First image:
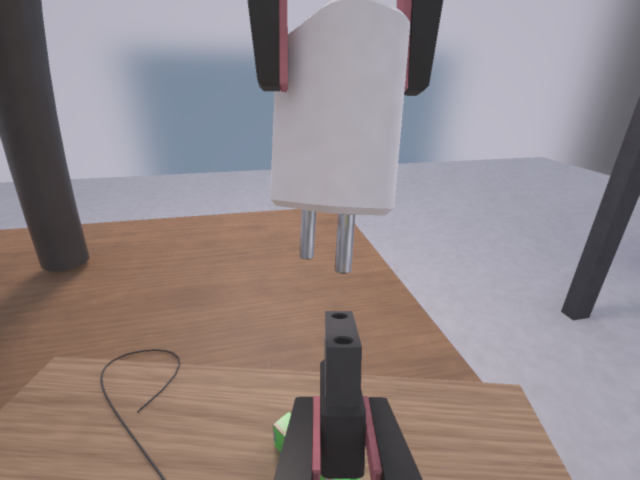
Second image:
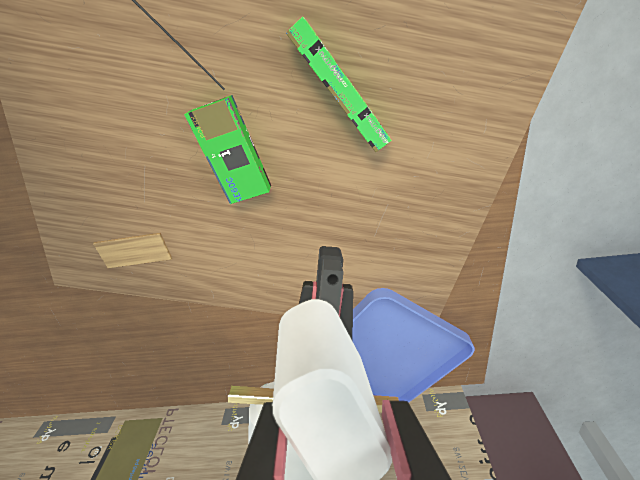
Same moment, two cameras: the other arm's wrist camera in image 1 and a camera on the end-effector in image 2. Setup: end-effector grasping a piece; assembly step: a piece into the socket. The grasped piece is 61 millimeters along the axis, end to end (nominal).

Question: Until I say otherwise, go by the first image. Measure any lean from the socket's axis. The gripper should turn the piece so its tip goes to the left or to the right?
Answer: So the tip goes to the right.
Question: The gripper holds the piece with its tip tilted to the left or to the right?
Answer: The tip is tilted to the left.
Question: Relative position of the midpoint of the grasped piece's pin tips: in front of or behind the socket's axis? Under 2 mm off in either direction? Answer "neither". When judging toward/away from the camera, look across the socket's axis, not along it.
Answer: In front
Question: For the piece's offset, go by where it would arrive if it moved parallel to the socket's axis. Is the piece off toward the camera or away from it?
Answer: toward
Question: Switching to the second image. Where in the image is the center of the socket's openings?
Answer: (330, 298)
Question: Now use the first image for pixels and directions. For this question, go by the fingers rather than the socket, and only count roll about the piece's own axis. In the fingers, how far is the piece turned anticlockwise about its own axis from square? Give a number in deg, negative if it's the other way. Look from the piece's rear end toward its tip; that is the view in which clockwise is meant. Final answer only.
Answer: 27
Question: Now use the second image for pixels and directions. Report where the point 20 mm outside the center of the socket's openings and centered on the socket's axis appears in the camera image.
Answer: (333, 317)
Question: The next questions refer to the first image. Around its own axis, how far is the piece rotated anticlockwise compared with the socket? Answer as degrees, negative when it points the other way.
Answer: 32
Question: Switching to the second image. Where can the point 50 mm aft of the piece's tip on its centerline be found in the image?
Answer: (330, 408)
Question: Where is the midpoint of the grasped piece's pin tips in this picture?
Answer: (318, 325)
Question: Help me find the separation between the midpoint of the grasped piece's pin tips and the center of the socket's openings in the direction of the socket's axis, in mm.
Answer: 19.8 mm
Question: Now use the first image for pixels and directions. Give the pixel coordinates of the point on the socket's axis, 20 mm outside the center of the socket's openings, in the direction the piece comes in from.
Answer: (342, 261)
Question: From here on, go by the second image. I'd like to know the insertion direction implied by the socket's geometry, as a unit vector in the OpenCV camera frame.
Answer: [-0.02, -0.24, 0.97]
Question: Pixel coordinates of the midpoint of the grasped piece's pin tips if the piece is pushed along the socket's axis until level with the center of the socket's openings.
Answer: (318, 305)
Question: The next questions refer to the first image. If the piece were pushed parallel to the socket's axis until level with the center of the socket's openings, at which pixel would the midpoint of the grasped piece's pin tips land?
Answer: (322, 332)
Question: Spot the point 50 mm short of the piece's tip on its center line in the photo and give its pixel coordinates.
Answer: (334, 77)
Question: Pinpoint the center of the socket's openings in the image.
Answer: (341, 326)
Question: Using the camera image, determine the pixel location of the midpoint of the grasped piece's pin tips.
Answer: (323, 265)
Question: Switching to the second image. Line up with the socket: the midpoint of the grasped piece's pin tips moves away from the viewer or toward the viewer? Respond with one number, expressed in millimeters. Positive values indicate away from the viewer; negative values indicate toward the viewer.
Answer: -3.4
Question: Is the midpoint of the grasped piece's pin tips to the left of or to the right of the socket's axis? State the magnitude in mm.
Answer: Left, 6.2 mm
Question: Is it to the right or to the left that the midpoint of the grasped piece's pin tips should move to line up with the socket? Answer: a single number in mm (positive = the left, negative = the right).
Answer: -6.2
